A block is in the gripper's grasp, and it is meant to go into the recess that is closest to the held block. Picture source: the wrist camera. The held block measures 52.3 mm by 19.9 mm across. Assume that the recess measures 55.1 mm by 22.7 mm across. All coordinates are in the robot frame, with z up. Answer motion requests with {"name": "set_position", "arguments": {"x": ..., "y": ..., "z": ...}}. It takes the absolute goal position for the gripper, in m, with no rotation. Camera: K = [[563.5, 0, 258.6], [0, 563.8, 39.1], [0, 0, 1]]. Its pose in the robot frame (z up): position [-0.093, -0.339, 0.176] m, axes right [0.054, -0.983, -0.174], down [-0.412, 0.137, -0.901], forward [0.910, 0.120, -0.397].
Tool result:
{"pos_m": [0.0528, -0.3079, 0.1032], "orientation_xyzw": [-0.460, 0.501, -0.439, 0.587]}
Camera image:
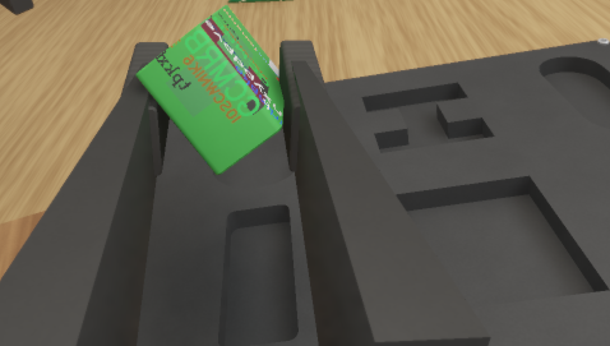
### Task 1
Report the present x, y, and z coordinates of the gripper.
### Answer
[0.0528, -0.3079, 0.1032]

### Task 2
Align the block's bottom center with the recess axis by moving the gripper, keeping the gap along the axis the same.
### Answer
{"name": "set_position", "arguments": {"x": 0.0527, "y": -0.2987, "z": 0.1032}}
